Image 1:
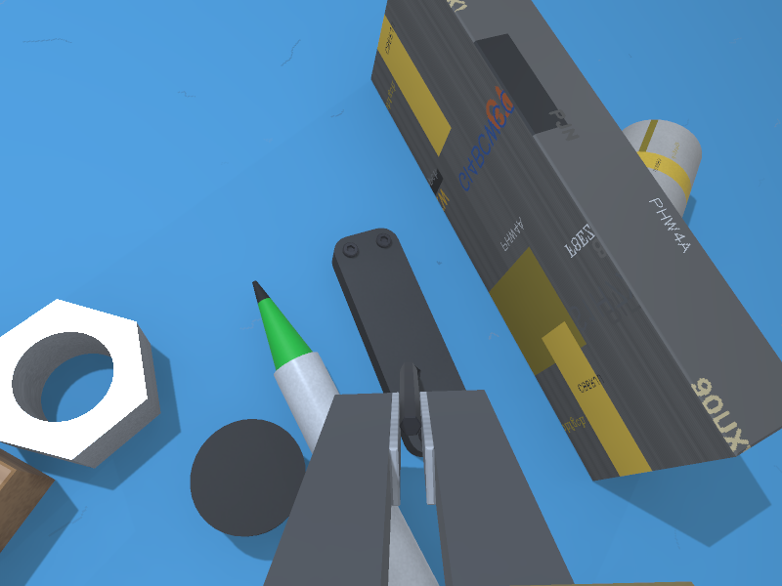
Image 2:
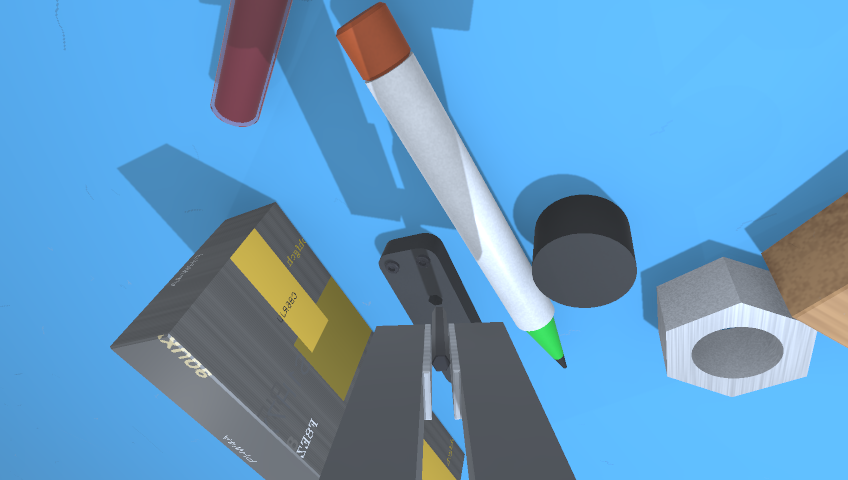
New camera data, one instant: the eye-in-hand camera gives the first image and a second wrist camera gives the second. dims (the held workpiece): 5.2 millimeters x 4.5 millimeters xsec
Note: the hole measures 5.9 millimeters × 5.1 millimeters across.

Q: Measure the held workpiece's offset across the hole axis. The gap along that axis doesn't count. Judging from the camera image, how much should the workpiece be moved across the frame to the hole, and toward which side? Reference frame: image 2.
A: 2.5 mm toward the left
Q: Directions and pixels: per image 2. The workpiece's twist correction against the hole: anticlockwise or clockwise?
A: The twist correction is anticlockwise.
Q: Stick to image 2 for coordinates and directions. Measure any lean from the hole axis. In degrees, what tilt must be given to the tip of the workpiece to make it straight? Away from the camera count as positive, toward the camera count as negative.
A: -33°
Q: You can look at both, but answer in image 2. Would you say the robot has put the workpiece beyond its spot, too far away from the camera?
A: No
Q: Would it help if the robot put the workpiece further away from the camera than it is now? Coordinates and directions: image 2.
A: Yes
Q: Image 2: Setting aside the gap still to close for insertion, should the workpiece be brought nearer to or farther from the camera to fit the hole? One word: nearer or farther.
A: farther
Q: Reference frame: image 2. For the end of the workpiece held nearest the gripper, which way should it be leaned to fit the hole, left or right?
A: left
